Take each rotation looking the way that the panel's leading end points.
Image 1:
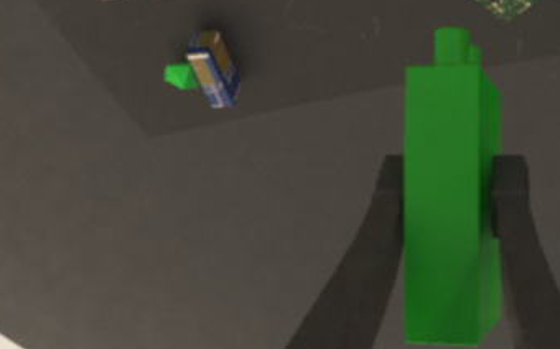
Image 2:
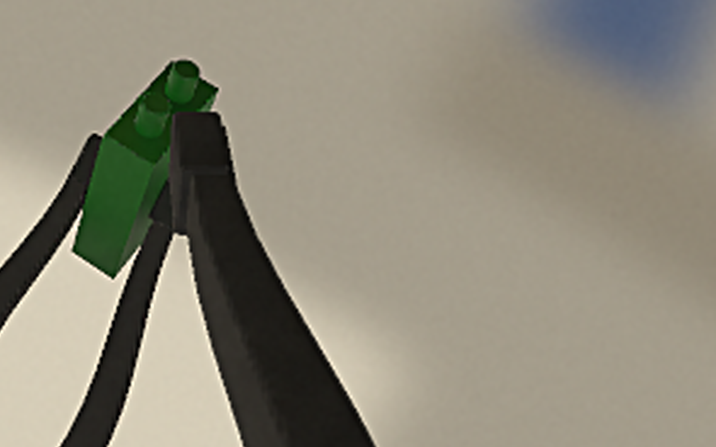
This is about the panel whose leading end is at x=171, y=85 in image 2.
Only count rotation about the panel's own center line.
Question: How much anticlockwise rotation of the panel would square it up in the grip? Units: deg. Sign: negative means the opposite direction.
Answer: -7
